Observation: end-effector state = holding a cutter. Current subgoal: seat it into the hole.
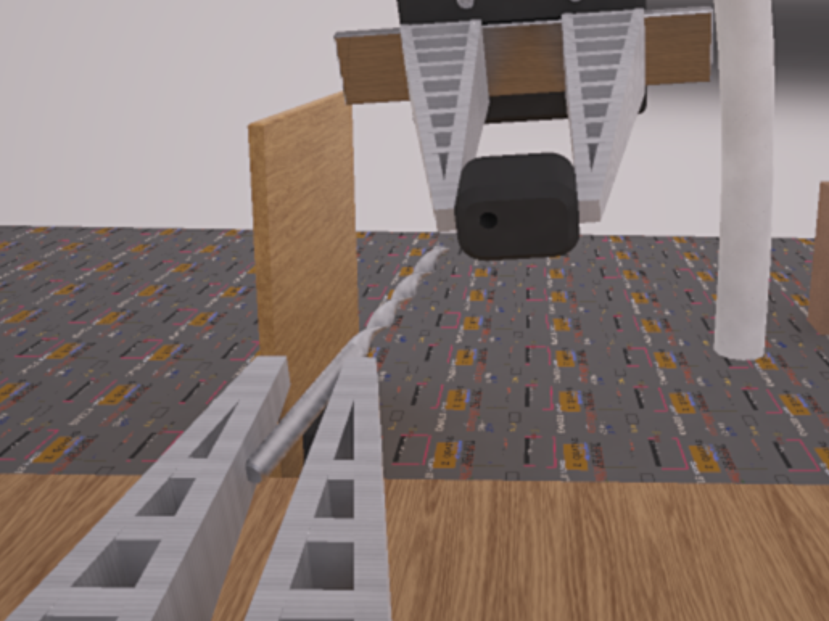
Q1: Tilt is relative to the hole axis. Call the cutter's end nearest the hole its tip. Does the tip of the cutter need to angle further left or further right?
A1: Further left

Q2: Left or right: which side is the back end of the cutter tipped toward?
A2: Left

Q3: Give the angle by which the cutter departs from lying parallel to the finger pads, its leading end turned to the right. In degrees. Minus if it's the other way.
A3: +18.0

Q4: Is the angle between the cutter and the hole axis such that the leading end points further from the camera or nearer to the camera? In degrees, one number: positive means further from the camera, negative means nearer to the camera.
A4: -3.7

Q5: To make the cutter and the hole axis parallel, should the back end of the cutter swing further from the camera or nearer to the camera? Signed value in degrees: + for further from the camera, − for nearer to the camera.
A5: -3.7
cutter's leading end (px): [441, 248]
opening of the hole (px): [488, 220]
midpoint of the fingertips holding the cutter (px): [318, 371]
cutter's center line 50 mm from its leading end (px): [294, 424]
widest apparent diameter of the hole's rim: 19 px
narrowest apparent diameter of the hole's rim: 17 px
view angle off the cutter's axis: 38.2 deg
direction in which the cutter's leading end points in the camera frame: [0.31, -0.44, 0.84]
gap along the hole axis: 11.8 mm
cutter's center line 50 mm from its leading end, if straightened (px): [404, 434]
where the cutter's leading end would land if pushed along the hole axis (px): [447, 219]
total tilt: 17.8 deg
